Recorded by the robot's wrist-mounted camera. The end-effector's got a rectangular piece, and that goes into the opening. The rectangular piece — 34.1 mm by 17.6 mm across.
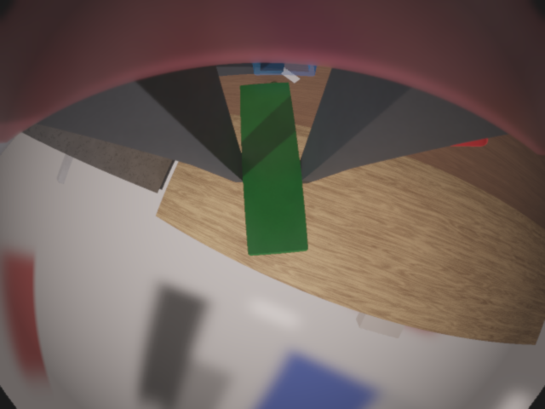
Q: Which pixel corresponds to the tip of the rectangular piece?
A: (264, 89)
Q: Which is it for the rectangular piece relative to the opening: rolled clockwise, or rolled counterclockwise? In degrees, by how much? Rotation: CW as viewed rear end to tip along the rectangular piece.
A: clockwise, 2°
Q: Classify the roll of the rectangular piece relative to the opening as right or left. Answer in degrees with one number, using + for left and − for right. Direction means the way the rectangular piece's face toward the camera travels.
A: -2
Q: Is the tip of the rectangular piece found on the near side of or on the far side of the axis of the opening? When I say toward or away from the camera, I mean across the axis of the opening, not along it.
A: far side
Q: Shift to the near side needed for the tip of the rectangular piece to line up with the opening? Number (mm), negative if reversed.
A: 17.2
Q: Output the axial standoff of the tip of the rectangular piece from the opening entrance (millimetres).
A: 13.2 mm
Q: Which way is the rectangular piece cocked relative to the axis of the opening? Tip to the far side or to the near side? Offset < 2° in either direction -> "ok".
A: ok
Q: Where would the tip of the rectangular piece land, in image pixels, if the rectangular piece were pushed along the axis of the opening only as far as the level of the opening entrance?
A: (265, 76)
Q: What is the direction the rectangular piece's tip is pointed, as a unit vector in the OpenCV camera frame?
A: [-0.08, -0.99, 0.11]
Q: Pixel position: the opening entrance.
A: (284, 62)
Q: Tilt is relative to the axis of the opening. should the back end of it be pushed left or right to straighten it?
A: left
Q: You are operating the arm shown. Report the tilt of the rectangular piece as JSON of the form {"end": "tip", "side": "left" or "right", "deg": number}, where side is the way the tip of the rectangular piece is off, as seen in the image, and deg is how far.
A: {"end": "tip", "side": "left", "deg": 6}
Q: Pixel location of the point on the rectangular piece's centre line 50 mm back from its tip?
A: (269, 150)
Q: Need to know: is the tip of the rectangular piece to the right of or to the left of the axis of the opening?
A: left
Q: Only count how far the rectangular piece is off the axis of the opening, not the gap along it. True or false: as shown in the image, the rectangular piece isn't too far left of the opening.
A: False
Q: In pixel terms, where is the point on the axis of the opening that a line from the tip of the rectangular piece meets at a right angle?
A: (285, 74)
